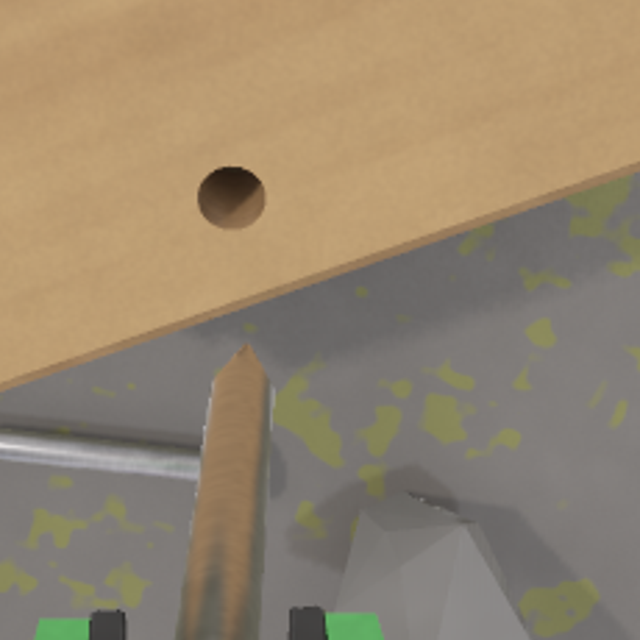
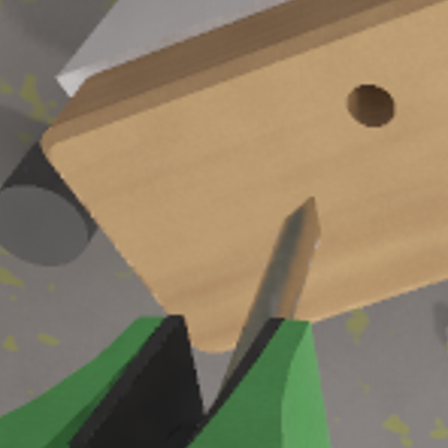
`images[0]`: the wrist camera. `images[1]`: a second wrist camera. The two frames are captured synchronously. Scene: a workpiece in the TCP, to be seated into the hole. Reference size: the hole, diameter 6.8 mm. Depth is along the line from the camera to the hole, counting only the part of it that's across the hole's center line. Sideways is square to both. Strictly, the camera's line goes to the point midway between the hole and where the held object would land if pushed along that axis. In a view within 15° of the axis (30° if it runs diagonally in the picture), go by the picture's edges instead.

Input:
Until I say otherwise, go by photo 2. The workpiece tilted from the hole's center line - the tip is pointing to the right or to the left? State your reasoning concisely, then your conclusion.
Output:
Tip at (312, 199)
20 mm back along its center line: (279, 293)
If it were straight, that would be at (270, 294)
The difference has a component of 7.4 px to the right
At about 9.24 px/mm, that's 7.4 / 9.24 = 0.8 mm
Its tail end leans asin(0.8 / 20) = 2° that way, so its tip points to the left
Final answer: Left
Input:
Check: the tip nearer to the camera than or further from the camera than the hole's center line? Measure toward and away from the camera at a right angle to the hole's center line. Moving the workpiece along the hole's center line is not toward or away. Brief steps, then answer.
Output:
Photo 2: tip at (312, 199), hole at (371, 106)
Photo 1: tip at (246, 347), hole at (231, 198)
Let g be the gap along the axis, d the offset away from photo 2's camera, and s the offset to the right in photo 2
s ≈ -2.3 mm
In photo 2 it looks 13.5 mm out along the axis: 0.53 g + 0.85 d + 0.01 s = 13.5
In photo 1 it looks 11.9 mm out along the axis: 0.37 g - 0.84 d - 0.4 s = 11.9
Solving: g = 27.2 mm, d = -1.1 mm
Final answer: Nearer
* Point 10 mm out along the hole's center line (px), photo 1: (230, 238)
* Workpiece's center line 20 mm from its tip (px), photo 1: (232, 492)
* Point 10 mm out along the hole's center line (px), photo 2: (356, 142)
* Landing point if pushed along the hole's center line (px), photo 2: (357, 93)
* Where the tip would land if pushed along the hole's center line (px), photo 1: (247, 216)
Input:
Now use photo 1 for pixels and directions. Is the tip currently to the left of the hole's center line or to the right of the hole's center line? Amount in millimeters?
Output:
1.6 mm right
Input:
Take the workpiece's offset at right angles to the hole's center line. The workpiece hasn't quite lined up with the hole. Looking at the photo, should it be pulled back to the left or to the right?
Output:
It should be pulled back to the left.
